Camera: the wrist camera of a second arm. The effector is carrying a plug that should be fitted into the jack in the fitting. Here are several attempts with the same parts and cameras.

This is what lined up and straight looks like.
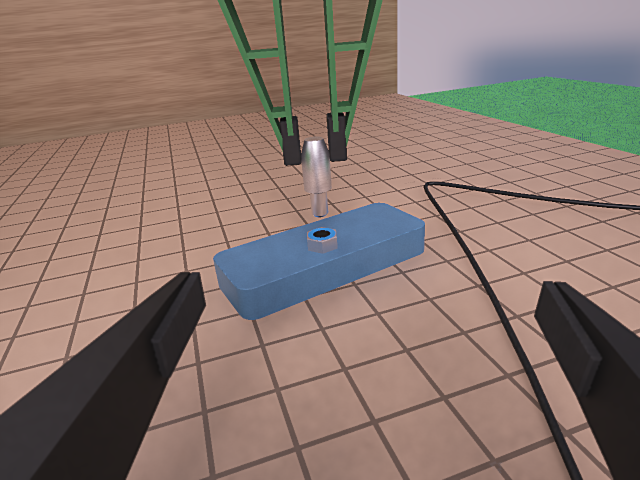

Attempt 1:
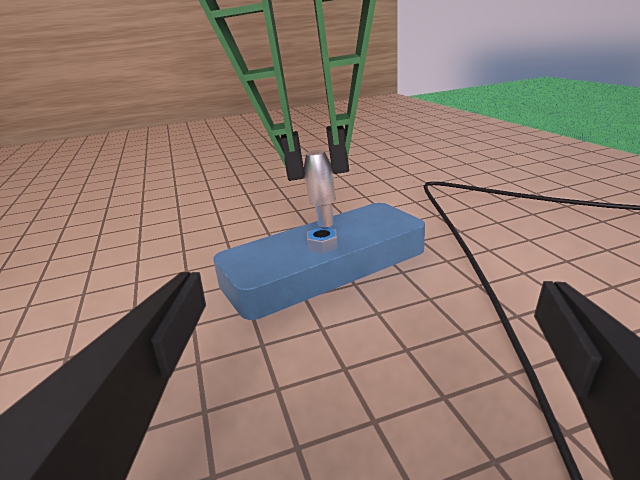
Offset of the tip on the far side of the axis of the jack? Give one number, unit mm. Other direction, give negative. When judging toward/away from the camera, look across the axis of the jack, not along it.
0.3
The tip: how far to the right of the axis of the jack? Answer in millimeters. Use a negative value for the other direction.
2.7
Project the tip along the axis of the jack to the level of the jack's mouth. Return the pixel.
[326, 233]
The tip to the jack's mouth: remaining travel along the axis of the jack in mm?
4.0 mm

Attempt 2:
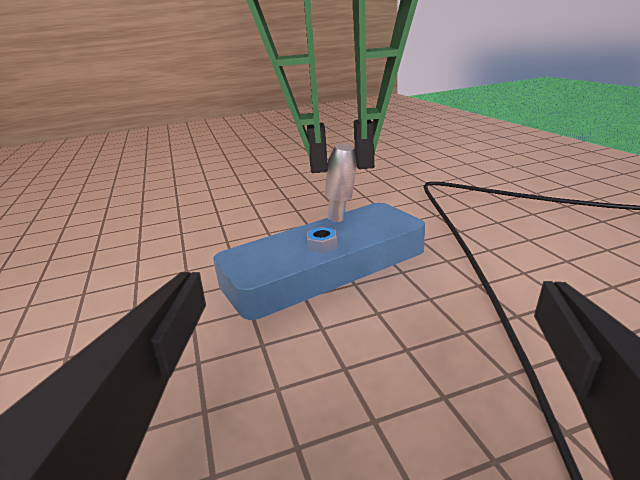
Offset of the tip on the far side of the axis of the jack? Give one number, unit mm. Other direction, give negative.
-1.0
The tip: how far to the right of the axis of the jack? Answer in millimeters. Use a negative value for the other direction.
7.3
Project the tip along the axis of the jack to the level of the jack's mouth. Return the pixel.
[336, 233]
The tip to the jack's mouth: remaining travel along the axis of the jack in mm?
7.8 mm

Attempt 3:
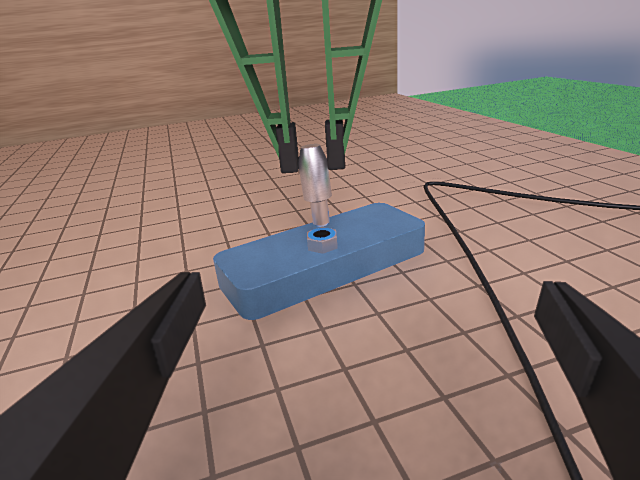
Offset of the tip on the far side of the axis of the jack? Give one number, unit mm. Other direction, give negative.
-8.3
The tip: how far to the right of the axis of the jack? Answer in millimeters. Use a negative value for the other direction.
0.4
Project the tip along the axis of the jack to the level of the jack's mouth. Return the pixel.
[323, 241]
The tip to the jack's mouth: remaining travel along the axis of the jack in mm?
9.1 mm

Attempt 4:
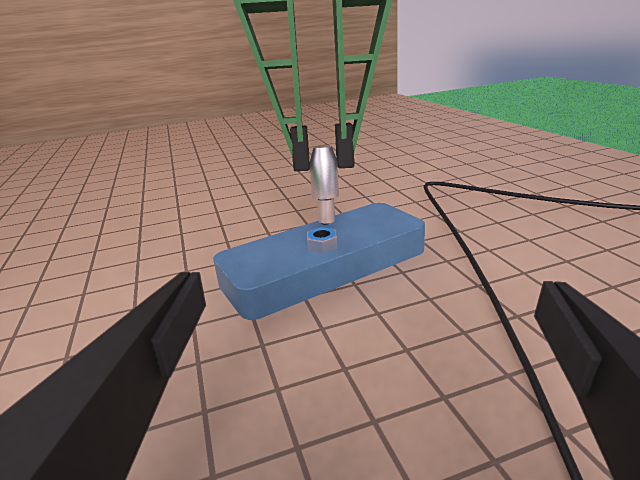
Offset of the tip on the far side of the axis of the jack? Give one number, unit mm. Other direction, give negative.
0.8
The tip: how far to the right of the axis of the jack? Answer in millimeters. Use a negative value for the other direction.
3.1
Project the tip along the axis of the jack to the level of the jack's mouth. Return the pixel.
[327, 232]
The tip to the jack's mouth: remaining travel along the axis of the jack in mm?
5.3 mm

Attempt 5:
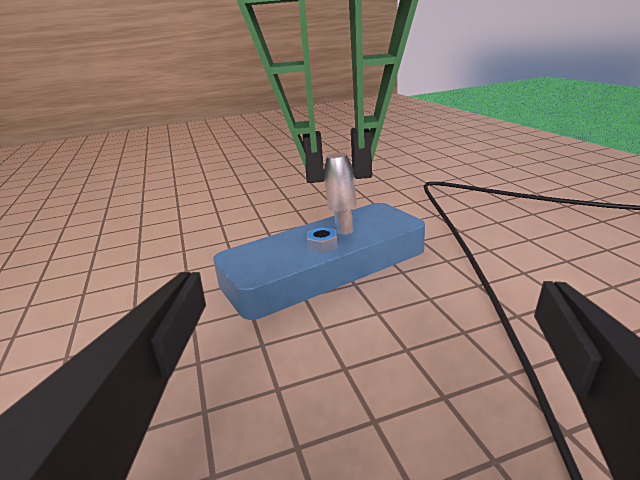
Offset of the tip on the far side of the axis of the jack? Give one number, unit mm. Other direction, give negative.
-11.3
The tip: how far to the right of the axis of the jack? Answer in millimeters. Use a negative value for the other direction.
11.5
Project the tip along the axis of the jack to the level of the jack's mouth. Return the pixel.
[345, 242]
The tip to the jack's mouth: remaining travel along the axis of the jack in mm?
5.3 mm

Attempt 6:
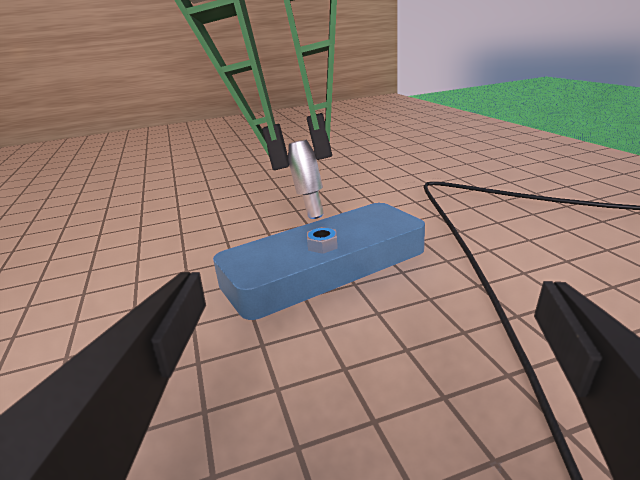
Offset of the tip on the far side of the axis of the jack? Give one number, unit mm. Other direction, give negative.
0.4
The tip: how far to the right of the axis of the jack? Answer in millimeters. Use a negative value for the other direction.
-1.9
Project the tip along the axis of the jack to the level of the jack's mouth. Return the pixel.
[317, 233]
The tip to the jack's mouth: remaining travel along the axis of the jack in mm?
9.2 mm

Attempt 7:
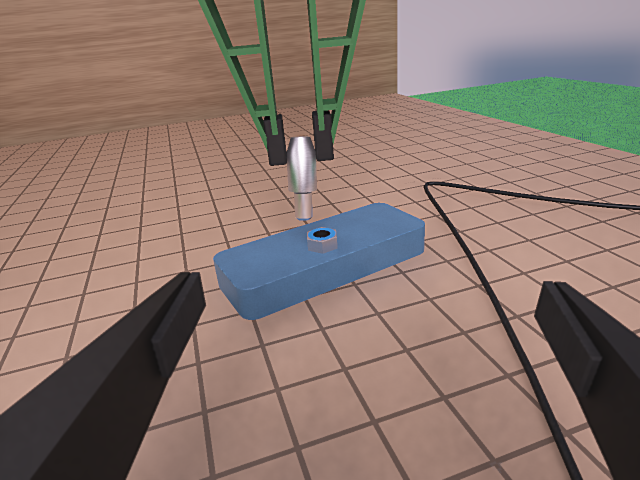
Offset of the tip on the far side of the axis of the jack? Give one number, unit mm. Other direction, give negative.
-9.8
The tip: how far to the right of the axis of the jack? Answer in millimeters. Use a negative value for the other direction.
-8.0
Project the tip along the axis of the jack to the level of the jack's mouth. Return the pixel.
[306, 244]
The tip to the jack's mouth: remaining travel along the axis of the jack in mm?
13.3 mm
